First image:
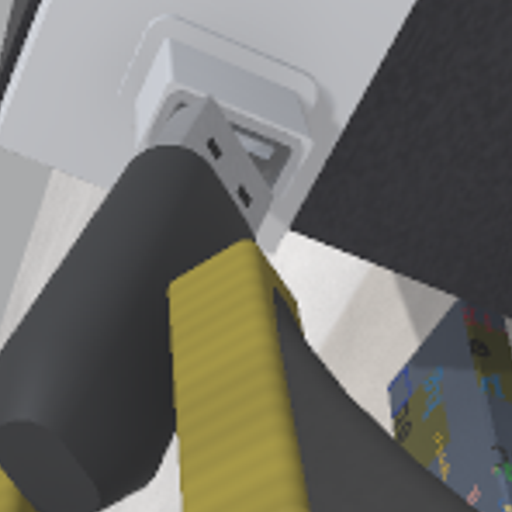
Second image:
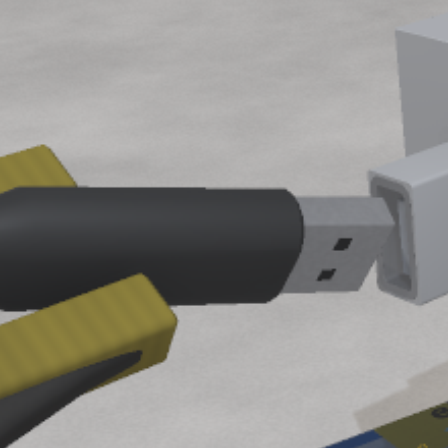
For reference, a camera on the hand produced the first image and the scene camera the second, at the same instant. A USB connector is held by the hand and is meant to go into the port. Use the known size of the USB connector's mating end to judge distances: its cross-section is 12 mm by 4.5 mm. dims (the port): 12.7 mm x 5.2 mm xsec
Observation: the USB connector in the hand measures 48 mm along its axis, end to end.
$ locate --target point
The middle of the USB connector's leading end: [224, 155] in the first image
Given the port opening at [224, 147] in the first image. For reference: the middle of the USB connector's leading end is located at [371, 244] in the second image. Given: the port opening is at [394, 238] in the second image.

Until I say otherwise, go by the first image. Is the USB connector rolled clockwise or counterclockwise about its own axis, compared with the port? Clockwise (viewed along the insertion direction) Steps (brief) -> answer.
Across its tip, its midline runs from [191, 102] to [256, 205]
Matched to the port, that would run from [169, 124] to [279, 185]
So it's rolled about 32° clockwise
=> clockwise
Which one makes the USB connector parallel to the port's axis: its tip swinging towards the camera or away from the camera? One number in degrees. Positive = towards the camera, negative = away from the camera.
0
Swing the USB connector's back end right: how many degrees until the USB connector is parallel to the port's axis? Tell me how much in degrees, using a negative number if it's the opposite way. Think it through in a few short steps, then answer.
Tip at [224, 155]
30 mm back along its center line: [128, 325]
If it were straight, that would be at [251, 312]
The difference has a component of 124.1 px left
At about 13.02 px/mm, that's 124.1 / 13.02 = 9.5 mm
Its back end leans asin(9.5 / 30) = 18° that way, so its tip points right
=> 18
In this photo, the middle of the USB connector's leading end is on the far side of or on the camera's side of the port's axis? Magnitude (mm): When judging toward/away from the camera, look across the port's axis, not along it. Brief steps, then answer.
The first image: tip at [224, 155], port at [224, 147]
The second image: tip at [371, 244], port at [394, 238]
Let g be the gap along the axis, d the offset away from the first image's camera, and s the offset to the right in the first image
s ≈ -0.2 mm
In the first image it looks 0.7 mm out along the axis: 0.39 g + 0.92 d = 0.7
In the second image it looks 2.7 mm out along the axis: 0.82 g + 0.56 d - 0.08 s = 2.7
Solving: g = 3.9 mm, d = -0.9 mm
=> 0.9 mm to the camera's side
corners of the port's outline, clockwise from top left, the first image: [177, 99], [294, 148], [270, 192], [155, 146]
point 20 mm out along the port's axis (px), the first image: [240, 239]
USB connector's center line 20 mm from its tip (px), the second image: [213, 246]
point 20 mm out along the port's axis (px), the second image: [256, 293]
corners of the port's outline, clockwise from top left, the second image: [376, 184], [404, 193], [412, 292], [384, 281]
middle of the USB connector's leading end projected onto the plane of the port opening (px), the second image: [397, 234]
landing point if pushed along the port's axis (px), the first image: [221, 139]
